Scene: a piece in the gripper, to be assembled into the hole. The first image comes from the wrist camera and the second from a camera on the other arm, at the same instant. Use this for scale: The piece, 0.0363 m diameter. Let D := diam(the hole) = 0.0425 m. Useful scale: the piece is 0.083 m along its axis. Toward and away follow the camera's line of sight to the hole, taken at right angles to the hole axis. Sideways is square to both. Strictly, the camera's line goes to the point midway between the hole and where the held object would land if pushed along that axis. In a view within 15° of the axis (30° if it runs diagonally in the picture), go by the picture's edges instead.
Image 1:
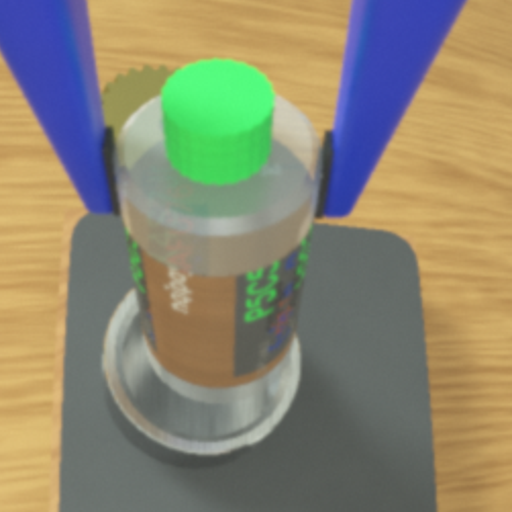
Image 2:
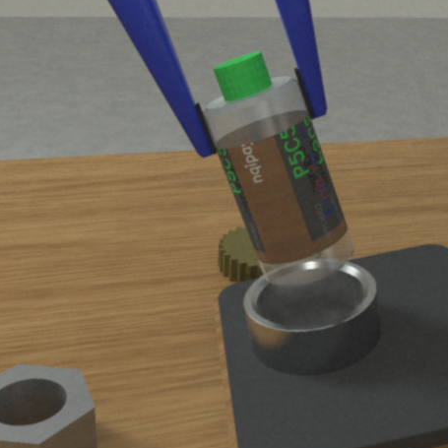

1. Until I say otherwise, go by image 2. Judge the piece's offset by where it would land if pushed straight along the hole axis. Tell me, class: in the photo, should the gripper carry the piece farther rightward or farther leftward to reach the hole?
It should carry it farther leftward.

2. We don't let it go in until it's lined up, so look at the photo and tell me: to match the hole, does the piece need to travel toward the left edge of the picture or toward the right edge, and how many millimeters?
Toward the left edge, 2 mm

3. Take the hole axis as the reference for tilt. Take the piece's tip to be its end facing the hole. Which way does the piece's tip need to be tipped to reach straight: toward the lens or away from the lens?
Away from the lens, by 7°.

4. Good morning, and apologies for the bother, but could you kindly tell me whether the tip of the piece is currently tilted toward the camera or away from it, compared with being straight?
Toward

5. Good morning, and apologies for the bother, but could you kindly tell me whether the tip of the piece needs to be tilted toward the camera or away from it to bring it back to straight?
Away

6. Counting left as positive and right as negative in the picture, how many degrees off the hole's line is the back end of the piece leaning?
11°

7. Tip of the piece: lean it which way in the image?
Left
